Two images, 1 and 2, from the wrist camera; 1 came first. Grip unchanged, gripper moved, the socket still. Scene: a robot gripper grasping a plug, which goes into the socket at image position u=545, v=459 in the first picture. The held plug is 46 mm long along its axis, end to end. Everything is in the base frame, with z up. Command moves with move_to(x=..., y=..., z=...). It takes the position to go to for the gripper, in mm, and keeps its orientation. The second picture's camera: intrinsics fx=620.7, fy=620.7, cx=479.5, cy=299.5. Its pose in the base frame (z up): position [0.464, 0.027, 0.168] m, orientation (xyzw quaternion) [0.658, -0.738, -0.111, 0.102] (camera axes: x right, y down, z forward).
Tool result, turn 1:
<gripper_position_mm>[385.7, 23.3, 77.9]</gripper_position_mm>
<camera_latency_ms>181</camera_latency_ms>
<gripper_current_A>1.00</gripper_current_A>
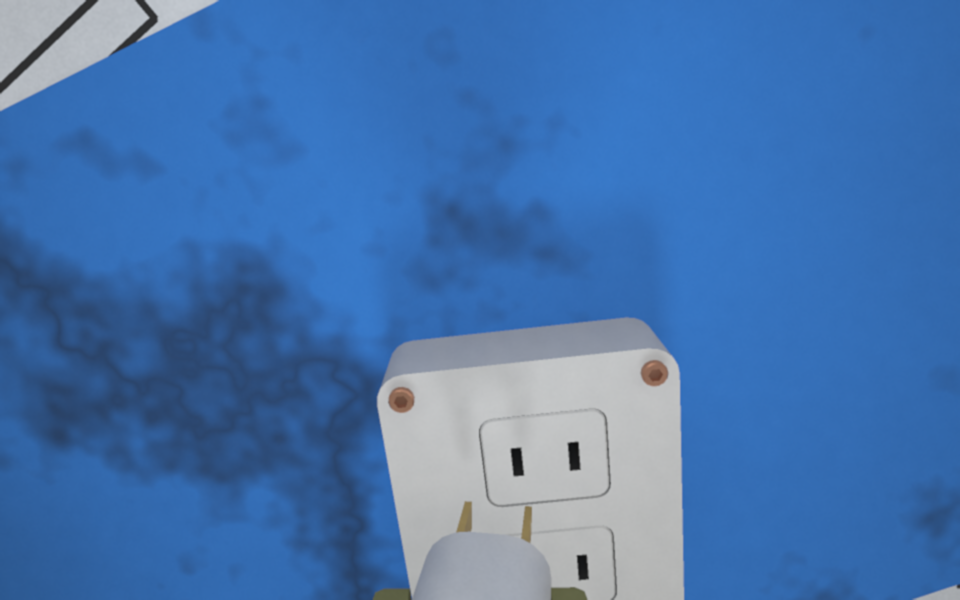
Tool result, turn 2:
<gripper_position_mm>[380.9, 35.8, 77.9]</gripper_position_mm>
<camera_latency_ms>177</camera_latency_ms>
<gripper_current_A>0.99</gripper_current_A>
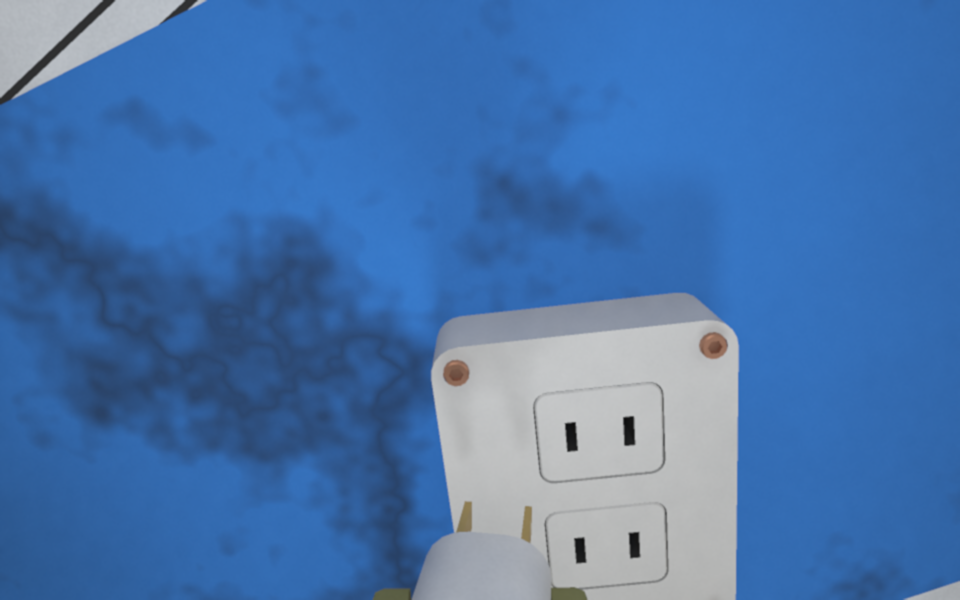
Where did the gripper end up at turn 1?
[385.7, 23.3, 77.9]
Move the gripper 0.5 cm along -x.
move_to(x=375.9, y=35.8, z=77.9)
